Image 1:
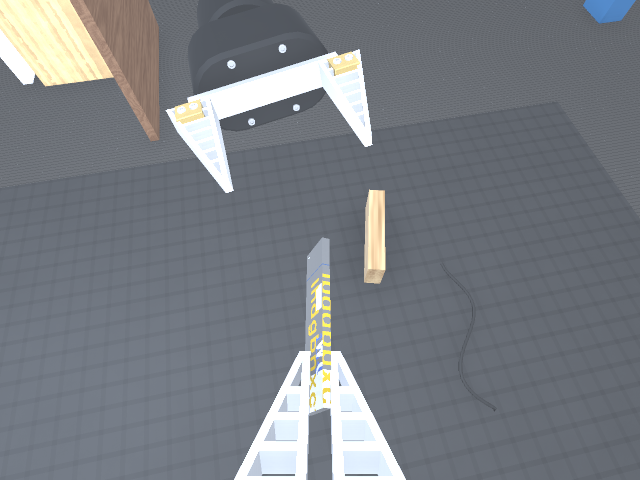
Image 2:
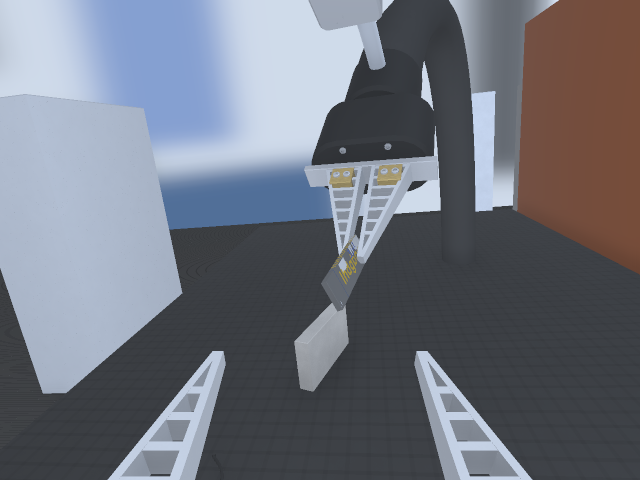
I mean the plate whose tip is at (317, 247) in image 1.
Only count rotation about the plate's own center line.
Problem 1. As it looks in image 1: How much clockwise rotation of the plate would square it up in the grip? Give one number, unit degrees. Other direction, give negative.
-23
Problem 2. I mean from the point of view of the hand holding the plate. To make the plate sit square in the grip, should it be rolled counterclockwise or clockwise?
Counterclockwise
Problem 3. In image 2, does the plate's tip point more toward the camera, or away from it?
Toward
